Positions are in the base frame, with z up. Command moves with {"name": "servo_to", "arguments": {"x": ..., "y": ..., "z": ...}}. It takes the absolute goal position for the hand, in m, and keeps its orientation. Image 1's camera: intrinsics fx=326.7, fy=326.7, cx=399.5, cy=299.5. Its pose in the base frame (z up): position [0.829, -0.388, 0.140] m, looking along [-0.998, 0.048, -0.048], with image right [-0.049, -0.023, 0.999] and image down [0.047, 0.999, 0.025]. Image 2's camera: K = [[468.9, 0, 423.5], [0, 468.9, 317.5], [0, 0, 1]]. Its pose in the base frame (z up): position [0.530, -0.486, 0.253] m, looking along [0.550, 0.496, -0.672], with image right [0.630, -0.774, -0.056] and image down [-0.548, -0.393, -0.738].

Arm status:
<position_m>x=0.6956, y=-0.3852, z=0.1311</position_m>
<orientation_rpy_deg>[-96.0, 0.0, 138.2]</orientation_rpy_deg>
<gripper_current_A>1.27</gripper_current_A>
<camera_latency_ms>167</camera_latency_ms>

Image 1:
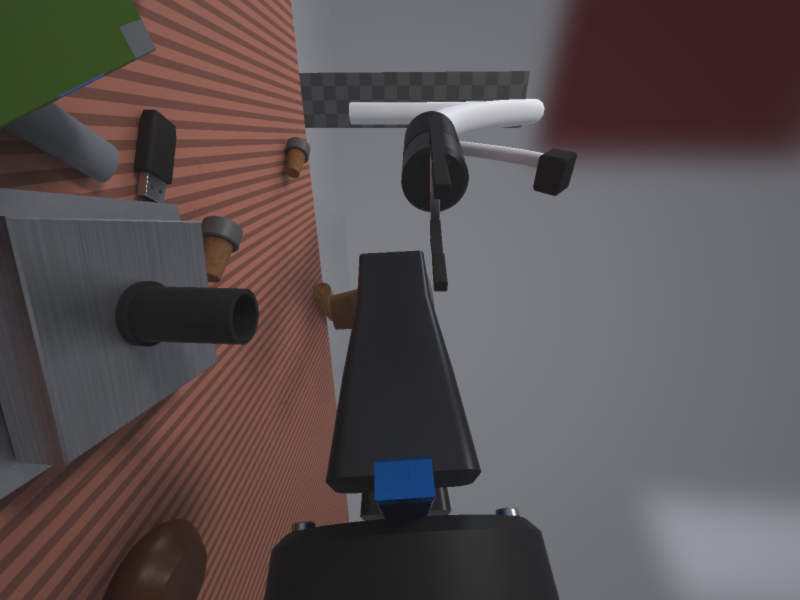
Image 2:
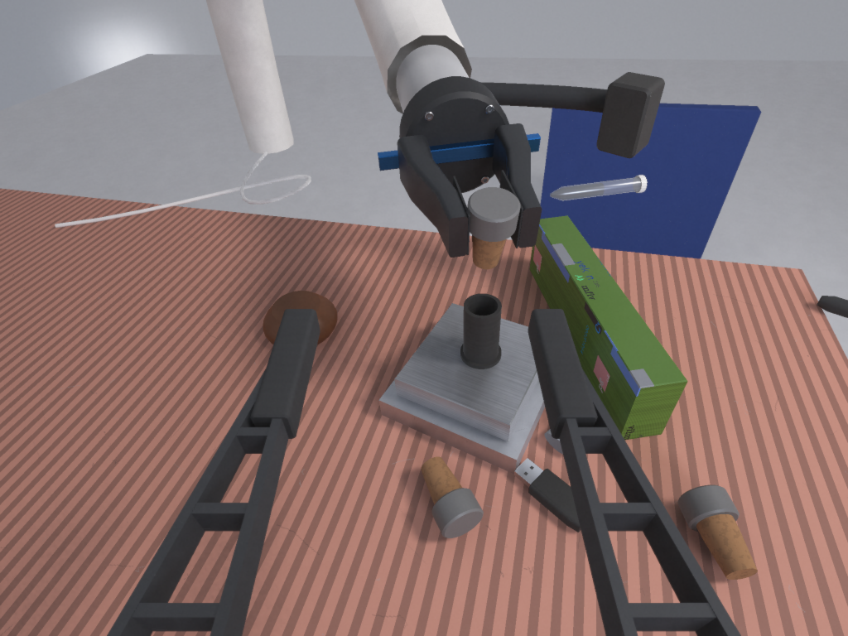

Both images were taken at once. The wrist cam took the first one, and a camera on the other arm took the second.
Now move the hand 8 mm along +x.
{"name": "servo_to", "arguments": {"x": 0.7036, "y": -0.3852, "z": 0.1311}}
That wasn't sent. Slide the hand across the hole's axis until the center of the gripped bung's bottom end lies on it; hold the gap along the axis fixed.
{"name": "servo_to", "arguments": {"x": 0.6978, "y": -0.3830, "z": 0.1311}}
